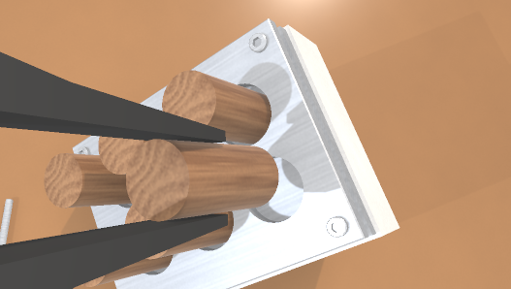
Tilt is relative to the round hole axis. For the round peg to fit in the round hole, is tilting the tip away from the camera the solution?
Yes
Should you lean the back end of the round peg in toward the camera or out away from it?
toward
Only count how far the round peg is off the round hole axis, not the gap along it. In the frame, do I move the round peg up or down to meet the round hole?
down
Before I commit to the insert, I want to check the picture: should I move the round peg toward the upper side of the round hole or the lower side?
Move it toward the lower side in the picture.
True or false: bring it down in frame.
True
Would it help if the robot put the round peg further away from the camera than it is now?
Yes
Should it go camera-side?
No.
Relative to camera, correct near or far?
Far
